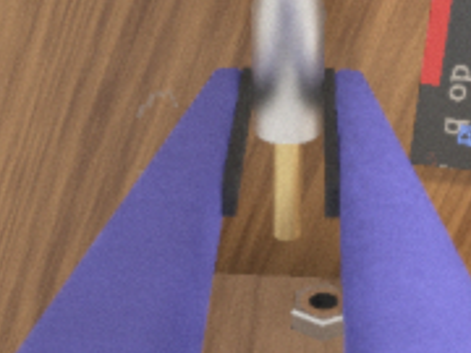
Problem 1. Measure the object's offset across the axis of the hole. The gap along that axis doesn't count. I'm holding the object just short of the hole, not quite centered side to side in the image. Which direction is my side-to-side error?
Leftward.
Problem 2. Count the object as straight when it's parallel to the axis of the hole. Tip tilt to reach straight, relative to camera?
4.5° toward the camera.
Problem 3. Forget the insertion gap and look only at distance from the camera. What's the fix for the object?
Move it away from the camera.
